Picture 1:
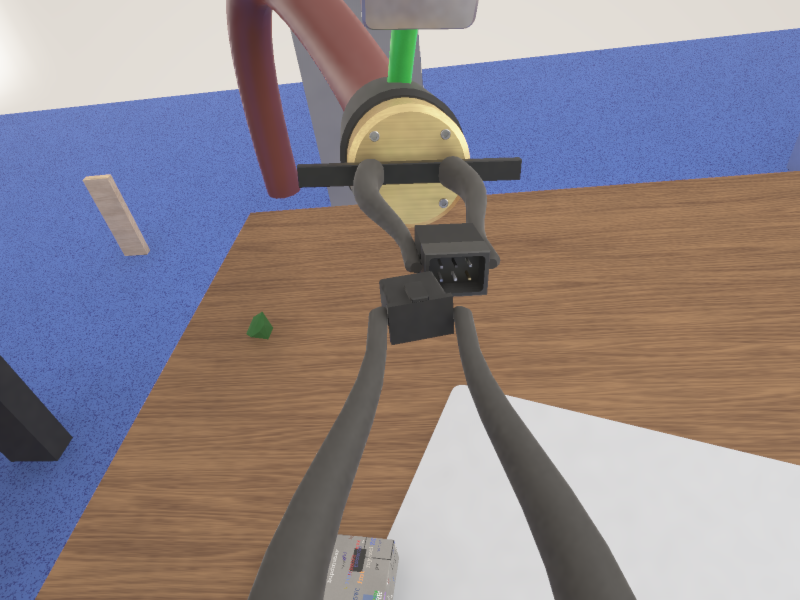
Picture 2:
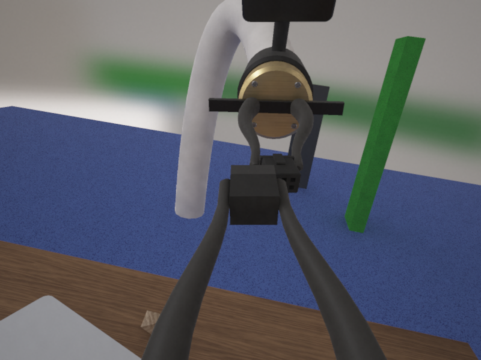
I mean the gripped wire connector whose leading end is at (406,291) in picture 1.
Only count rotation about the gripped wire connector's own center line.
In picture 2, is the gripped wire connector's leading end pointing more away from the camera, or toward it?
Toward

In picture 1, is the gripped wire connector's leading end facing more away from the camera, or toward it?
Away
